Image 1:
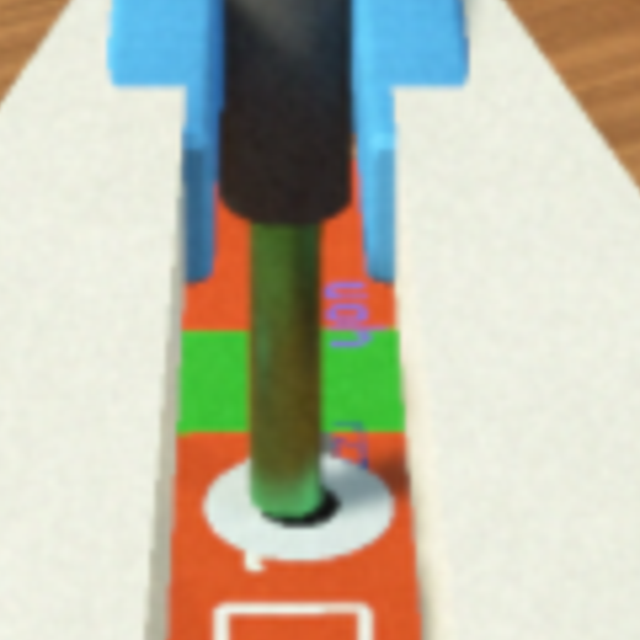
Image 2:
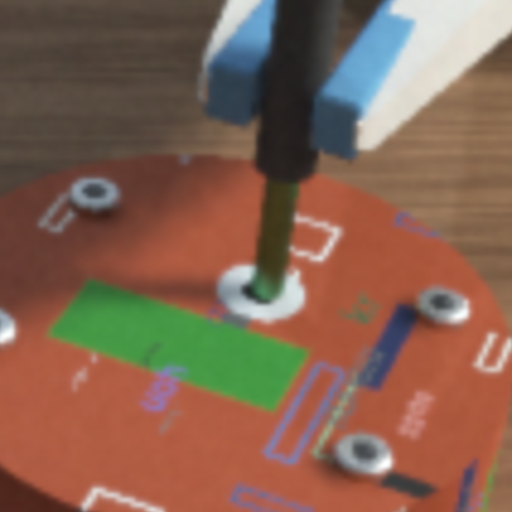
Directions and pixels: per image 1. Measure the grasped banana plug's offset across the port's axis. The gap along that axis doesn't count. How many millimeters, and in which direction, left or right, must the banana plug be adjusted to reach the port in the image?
0.7 mm, right
